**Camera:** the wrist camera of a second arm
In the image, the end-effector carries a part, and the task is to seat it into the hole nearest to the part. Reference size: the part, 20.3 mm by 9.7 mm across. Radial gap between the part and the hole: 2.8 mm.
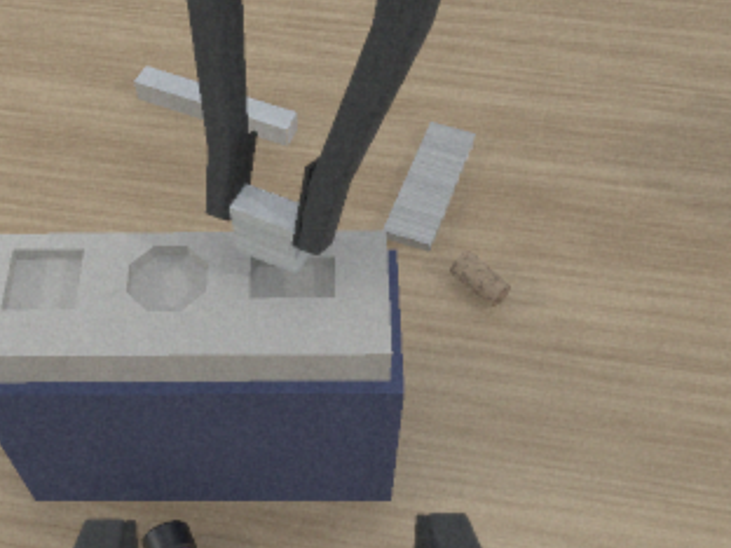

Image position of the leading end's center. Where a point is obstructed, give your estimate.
[275, 252]
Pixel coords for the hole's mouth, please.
[292, 276]
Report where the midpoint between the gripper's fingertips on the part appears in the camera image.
[268, 227]
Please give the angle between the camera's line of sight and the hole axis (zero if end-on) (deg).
35
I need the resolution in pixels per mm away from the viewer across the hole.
2.7
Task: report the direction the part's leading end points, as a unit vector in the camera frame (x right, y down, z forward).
[0.07, 0.56, 0.83]
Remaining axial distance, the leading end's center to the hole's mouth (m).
0.0073 m
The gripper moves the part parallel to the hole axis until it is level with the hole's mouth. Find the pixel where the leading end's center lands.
[276, 266]
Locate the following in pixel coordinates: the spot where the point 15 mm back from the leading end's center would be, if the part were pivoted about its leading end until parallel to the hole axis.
[272, 221]
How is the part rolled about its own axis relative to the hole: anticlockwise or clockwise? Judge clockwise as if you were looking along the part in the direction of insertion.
clockwise
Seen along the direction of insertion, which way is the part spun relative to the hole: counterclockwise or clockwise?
It's spun clockwise.
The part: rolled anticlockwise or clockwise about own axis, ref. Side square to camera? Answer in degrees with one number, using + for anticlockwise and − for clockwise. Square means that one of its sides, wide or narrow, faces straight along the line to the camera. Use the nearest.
-35
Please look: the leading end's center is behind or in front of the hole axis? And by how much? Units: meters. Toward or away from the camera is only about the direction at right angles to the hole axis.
0.0043 m behind
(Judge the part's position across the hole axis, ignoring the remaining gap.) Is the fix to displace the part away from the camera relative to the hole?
No
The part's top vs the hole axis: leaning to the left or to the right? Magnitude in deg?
2° left
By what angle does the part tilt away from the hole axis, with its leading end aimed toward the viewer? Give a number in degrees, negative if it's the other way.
+1
